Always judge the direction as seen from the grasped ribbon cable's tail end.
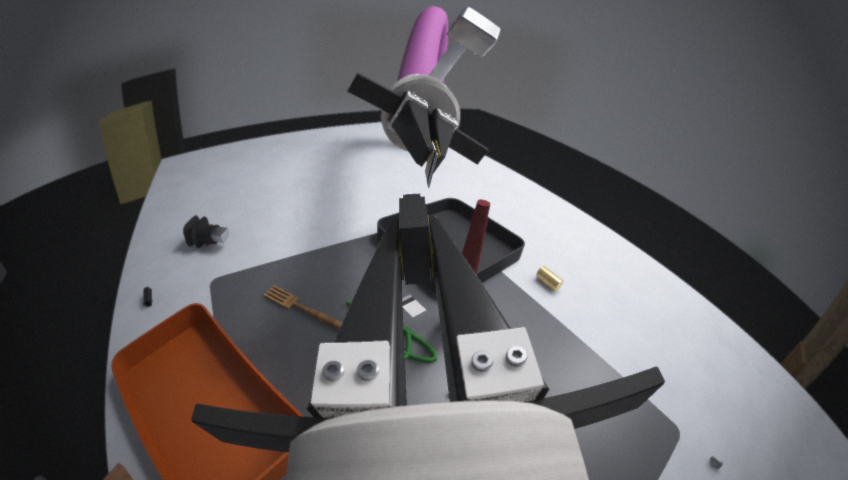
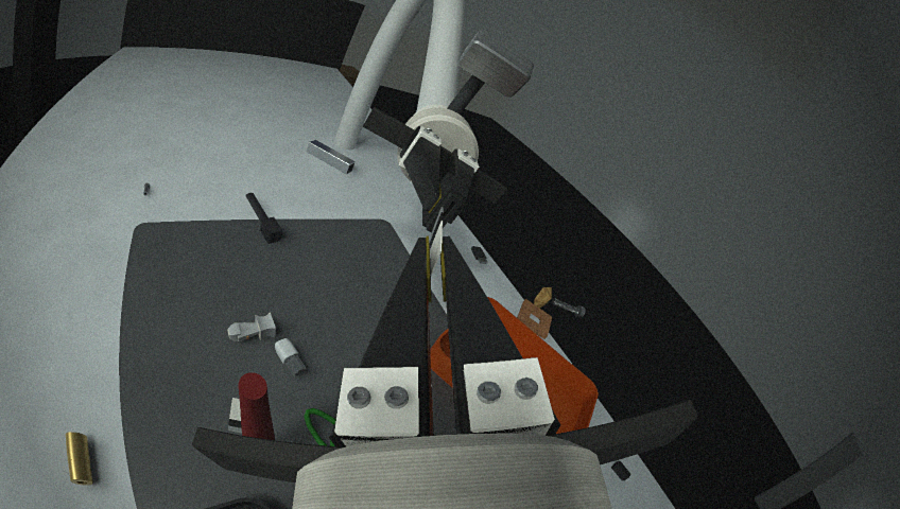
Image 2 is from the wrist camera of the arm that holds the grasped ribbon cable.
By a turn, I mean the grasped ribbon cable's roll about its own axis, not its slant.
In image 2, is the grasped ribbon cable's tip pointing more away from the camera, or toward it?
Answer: away
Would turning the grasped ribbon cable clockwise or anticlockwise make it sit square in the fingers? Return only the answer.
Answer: anticlockwise
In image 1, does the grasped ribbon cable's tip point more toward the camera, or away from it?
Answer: toward
